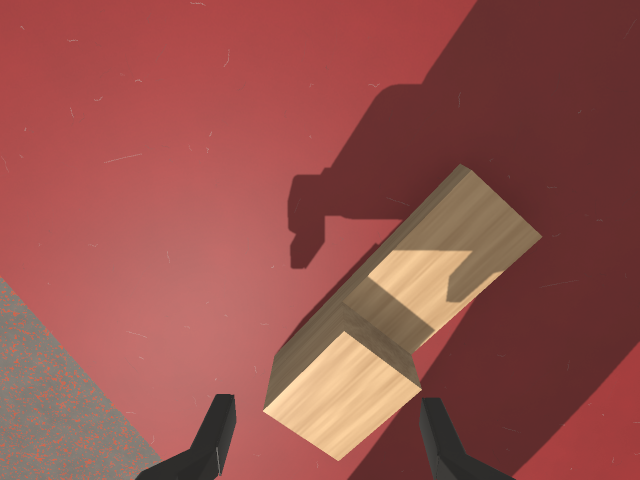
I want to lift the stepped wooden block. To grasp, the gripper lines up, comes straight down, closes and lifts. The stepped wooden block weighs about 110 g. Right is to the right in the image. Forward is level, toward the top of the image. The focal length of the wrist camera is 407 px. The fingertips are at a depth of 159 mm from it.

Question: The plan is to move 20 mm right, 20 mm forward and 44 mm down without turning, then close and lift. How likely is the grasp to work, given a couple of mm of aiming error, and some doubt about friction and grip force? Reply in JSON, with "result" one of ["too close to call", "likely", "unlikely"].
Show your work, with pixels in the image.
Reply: Open fingertips: (294, 307) and (446, 309)
Their height above the table: 21 mm
Way in: clear.
The fingers overlap it by 22 mm from their tips.
They only catch its edge, so the first finger pushes it aside.
Answer: {"result": "unlikely"}
